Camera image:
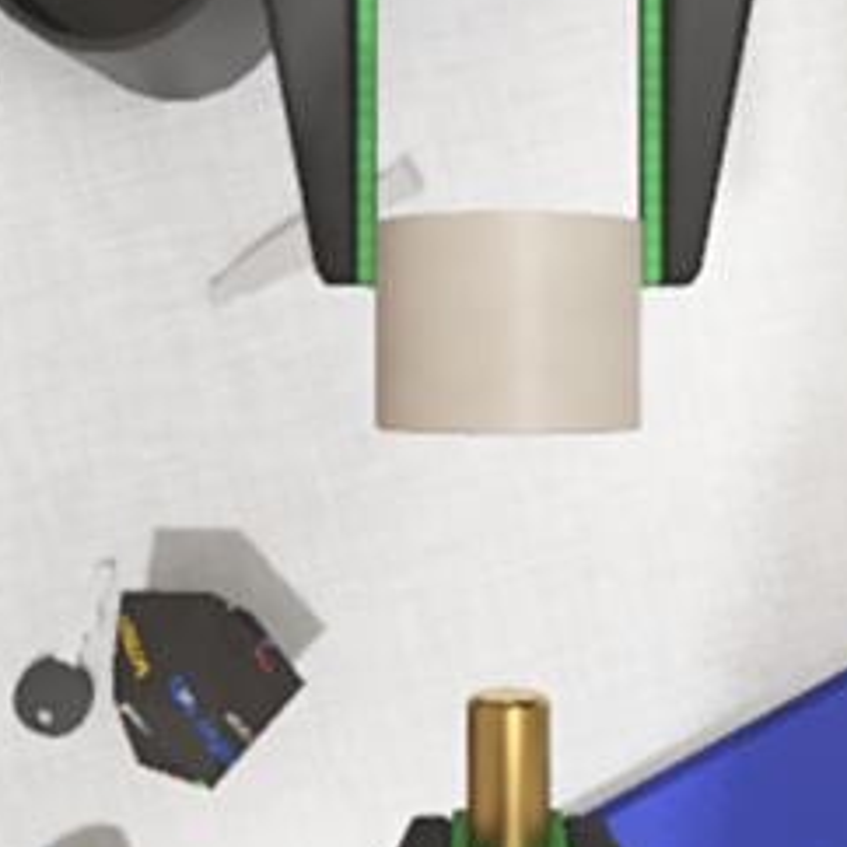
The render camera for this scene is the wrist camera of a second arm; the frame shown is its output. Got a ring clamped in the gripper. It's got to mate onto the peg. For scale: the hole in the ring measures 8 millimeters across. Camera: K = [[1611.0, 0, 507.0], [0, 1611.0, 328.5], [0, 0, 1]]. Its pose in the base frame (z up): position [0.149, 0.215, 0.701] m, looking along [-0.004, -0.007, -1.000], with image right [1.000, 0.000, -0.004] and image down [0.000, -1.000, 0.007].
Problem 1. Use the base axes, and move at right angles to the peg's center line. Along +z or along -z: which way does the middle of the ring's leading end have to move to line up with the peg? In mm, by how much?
0.0 mm
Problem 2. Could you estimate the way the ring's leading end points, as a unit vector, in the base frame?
[0.00, -1.00, 0.03]
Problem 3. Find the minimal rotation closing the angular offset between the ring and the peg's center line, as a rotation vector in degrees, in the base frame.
[0, 0, 0]
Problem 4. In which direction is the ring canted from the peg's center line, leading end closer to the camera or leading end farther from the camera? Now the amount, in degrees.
0°
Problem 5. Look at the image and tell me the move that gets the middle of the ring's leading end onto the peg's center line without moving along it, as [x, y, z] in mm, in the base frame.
[0.0, 0.0, 0.0]
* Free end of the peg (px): [508, 693]
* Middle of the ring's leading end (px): [508, 429]
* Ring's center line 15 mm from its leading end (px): [508, 259]
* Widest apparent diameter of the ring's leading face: 268 px
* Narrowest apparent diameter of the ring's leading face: 12 px
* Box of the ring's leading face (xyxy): [374, 424, 642, 435]
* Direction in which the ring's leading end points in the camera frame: [0.00, 1.00, -0.02]
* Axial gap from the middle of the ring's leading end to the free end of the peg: 23.2 mm
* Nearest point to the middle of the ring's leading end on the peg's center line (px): [508, 429]
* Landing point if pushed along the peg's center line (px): [508, 693]
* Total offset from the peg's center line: 0.0 mm
